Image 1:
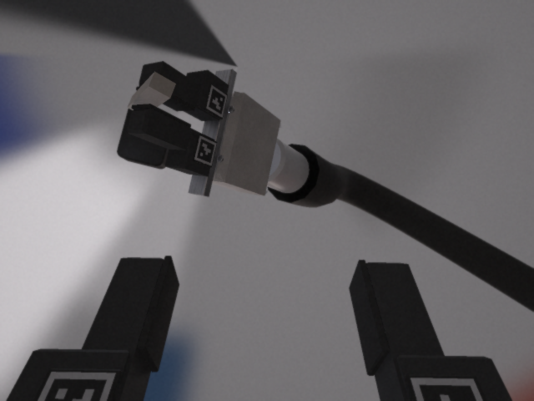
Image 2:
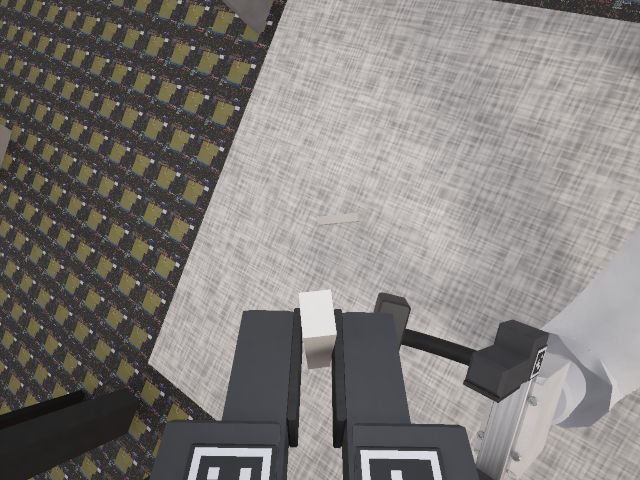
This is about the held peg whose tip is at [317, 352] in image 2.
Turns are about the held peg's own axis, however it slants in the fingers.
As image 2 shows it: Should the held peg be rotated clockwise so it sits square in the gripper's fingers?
Yes
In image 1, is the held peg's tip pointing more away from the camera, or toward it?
Toward
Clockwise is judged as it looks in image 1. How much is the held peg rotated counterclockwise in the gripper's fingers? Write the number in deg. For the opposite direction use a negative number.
-7
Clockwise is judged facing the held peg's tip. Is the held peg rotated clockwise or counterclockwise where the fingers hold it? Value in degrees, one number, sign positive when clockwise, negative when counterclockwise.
7
